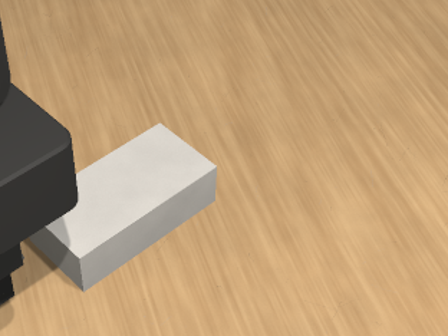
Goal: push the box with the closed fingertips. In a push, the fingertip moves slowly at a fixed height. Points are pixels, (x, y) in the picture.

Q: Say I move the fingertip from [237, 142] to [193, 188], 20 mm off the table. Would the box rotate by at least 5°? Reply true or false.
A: true
